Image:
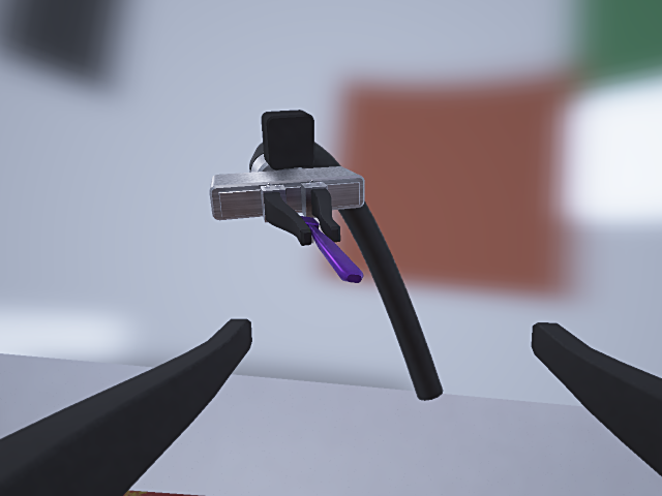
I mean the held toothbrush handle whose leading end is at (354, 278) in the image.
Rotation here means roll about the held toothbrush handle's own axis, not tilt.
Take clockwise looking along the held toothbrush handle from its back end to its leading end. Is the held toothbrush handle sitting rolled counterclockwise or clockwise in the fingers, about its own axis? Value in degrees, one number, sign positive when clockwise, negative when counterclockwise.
-14

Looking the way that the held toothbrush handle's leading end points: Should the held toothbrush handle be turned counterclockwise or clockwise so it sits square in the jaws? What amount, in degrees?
14 deg clockwise

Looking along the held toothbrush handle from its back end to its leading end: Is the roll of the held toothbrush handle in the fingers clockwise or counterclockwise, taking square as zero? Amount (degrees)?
14 deg counterclockwise

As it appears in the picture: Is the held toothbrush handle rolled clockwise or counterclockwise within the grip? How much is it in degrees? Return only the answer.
14 deg clockwise
